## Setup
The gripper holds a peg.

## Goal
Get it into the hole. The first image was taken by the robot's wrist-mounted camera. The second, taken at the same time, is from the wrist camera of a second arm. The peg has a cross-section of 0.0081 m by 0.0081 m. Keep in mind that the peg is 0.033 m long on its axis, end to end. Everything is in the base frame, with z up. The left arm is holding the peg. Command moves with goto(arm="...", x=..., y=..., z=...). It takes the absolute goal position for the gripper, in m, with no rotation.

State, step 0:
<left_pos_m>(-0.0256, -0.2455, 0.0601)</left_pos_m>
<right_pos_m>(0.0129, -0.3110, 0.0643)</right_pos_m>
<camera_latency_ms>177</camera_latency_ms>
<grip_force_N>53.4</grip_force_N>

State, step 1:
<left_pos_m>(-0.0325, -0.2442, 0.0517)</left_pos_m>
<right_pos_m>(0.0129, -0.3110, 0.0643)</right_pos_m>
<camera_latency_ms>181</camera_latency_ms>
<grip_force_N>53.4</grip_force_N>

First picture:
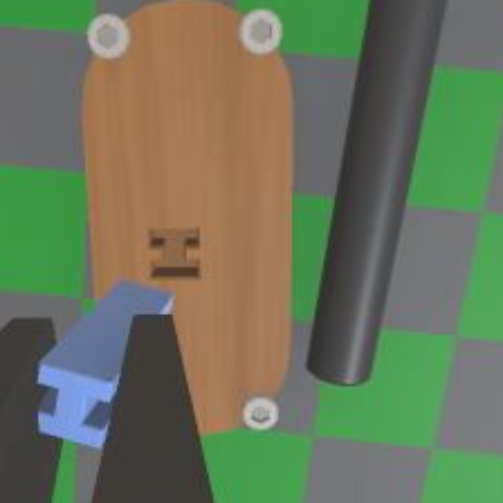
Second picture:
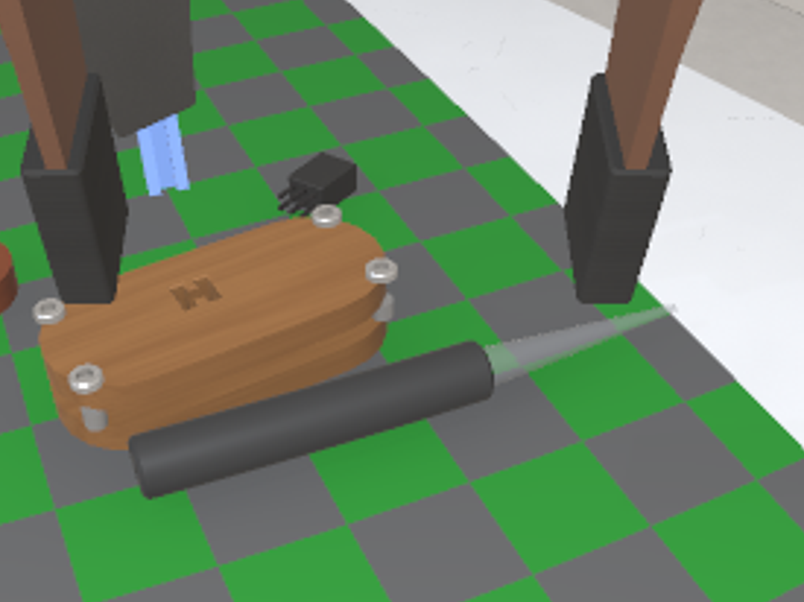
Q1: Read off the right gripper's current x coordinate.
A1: 0.0129
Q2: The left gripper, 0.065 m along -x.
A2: goto(arm="left", x=-0.0975, y=-0.2442, z=0.0517)
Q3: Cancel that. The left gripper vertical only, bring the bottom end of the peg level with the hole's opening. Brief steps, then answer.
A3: Now at (-0.0325, -0.2442, 0.0517)
Move by (0.0000, 0.0000, -0.0267)
x: -0.0325 + 0.0000 = -0.0325
y: -0.2442 + 0.0000 = -0.2442
z: 0.0517 - 0.0267 = 0.0250
Answer: goto(arm="left", x=-0.0325, y=-0.2442, z=0.0250)
